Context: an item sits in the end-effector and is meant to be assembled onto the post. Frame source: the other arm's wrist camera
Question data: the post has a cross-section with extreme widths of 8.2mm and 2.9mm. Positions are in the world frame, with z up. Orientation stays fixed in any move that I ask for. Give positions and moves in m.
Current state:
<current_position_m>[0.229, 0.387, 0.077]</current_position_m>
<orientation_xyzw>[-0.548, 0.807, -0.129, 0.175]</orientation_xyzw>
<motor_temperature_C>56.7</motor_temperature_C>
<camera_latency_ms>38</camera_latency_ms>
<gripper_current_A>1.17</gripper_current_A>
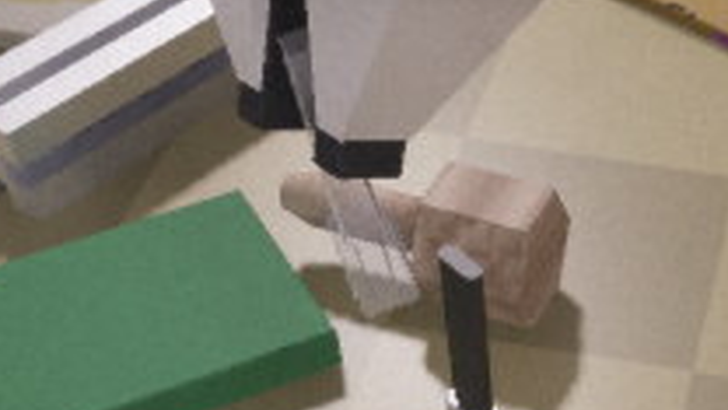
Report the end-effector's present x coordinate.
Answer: 0.229
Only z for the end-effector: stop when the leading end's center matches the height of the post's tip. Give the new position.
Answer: [0.229, 0.387, 0.075]
